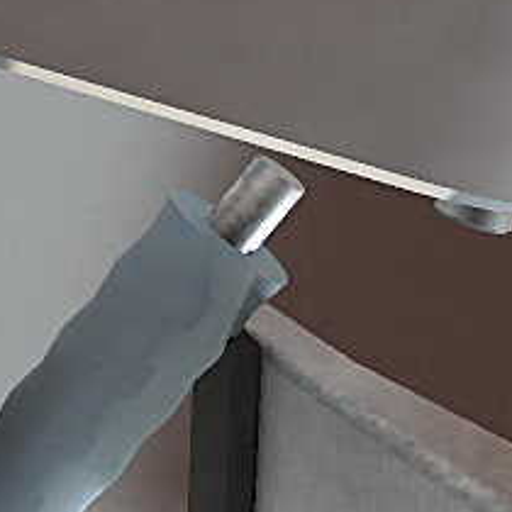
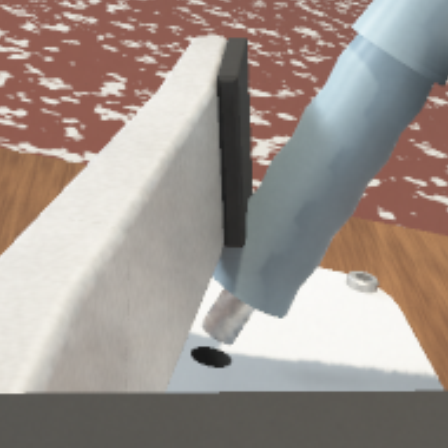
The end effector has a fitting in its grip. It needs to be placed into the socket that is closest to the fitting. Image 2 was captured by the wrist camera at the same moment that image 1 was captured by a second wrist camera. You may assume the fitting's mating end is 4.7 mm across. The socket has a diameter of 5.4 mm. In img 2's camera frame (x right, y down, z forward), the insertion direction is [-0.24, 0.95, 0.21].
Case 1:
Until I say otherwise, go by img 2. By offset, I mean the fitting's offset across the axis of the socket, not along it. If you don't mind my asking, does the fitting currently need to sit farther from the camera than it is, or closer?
farther
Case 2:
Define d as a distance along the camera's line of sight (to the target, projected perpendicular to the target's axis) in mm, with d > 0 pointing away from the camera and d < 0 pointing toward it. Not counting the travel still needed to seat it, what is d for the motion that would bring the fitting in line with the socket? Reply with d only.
4
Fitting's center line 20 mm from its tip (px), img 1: (130, 354)
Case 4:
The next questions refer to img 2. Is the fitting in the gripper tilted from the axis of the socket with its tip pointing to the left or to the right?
Left
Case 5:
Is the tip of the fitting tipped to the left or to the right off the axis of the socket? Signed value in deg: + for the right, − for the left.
-19
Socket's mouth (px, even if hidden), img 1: (289, 103)
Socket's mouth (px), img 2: (211, 357)
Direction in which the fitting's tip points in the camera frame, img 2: [-0.54, 0.84, 0.07]
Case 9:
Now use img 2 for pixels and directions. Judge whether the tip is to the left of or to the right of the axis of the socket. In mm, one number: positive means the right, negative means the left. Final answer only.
0
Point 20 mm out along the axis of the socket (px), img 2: (247, 211)
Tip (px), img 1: (282, 172)
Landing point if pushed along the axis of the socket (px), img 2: (207, 370)
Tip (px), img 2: (216, 333)
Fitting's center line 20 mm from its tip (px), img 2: (304, 198)
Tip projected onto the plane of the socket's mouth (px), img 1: (302, 112)
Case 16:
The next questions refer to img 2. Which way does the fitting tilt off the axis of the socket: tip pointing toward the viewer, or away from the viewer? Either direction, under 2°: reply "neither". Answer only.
Toward
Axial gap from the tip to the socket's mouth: 5 mm
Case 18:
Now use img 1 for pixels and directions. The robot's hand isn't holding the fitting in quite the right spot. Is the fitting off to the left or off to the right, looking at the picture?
It's off to the right.
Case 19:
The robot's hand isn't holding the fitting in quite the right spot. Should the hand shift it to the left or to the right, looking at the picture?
It should shift it to the left.
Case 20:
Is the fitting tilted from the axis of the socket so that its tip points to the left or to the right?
Right
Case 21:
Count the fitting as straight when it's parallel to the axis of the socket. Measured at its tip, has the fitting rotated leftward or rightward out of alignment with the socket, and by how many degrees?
Rightward, 20°
